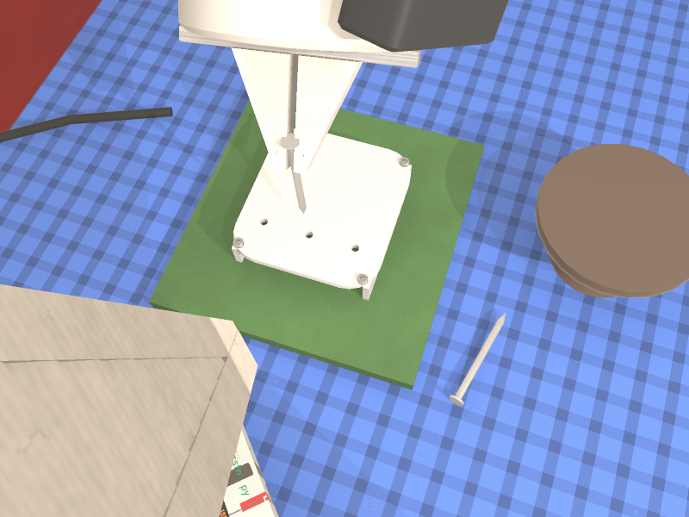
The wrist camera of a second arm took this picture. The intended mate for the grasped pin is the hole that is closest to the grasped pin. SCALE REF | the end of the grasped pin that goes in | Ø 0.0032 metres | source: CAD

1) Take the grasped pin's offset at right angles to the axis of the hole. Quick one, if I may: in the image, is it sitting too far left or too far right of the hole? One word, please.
left
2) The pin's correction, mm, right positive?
0.9 mm
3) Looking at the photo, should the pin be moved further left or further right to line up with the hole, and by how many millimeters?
Further right, 0.9 mm
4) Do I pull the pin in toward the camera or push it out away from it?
Push it out away from the camera, 2.0 mm.
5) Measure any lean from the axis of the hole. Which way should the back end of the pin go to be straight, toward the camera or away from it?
Toward the camera, by 3°.
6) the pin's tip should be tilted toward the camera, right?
no
